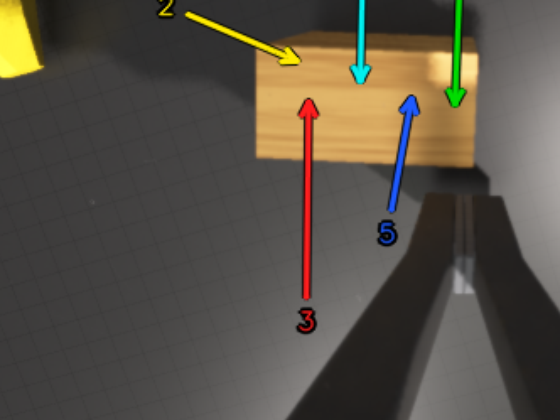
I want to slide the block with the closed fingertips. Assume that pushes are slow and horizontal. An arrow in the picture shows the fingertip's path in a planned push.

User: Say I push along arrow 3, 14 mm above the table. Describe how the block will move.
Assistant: It slides, and turns clockwise by about 20° (seen from above).
